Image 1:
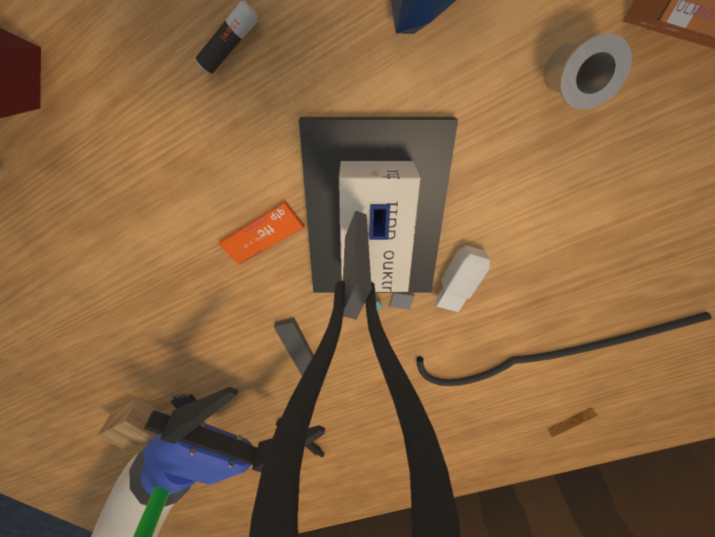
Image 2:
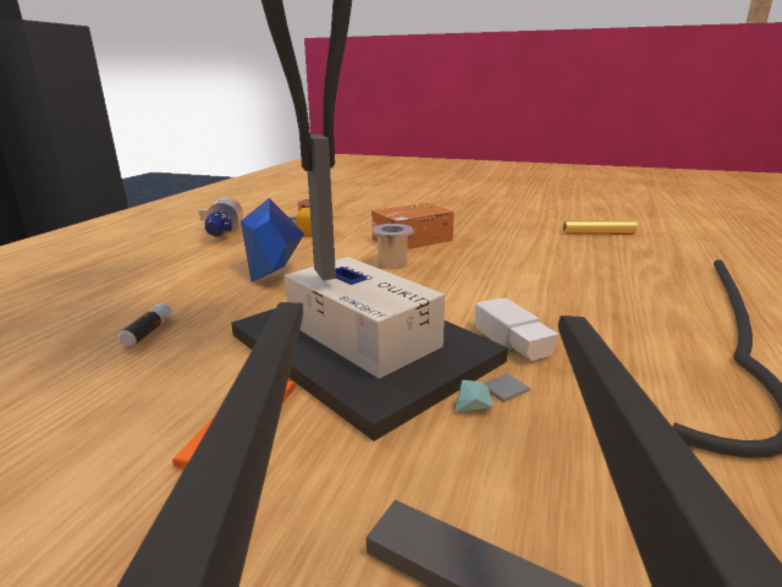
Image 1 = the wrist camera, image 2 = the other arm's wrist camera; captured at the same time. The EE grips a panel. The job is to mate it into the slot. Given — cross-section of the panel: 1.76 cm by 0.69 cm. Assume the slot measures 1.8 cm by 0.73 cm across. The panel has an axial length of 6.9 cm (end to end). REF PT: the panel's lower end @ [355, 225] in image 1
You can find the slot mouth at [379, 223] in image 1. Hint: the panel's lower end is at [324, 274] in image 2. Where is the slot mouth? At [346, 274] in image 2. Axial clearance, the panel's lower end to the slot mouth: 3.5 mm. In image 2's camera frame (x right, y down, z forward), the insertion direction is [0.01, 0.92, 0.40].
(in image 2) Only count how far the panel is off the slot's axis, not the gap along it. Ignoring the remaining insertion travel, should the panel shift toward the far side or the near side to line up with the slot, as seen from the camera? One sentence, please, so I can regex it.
It should shift toward the far side.
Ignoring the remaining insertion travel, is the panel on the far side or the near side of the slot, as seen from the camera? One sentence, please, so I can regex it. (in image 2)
It is on the near side.
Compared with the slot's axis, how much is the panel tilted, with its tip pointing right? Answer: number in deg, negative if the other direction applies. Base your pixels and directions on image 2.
0
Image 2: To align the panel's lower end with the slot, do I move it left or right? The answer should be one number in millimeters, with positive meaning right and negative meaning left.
11
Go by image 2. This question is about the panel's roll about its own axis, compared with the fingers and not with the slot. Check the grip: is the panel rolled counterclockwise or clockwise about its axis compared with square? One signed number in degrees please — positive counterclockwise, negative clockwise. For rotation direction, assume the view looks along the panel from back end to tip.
-20
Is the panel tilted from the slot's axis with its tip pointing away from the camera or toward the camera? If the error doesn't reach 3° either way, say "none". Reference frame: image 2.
none
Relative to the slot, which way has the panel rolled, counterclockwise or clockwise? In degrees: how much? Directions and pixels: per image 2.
Clockwise, 20°
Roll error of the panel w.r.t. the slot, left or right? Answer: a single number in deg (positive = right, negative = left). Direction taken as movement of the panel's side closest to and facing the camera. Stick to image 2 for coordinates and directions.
-20
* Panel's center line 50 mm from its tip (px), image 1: [355, 276]
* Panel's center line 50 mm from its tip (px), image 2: [318, 176]
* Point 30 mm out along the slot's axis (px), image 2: [344, 219]
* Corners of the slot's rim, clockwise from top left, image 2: [331, 271], [341, 268], [362, 276], [351, 280]
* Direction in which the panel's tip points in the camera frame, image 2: [0.01, 0.92, 0.40]
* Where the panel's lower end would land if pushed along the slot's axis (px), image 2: [325, 280]
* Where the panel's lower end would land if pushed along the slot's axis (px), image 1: [355, 222]
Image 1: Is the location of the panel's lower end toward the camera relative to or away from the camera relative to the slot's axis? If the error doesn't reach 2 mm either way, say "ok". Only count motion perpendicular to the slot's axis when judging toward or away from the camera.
ok
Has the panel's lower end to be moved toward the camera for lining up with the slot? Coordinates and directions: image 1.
No
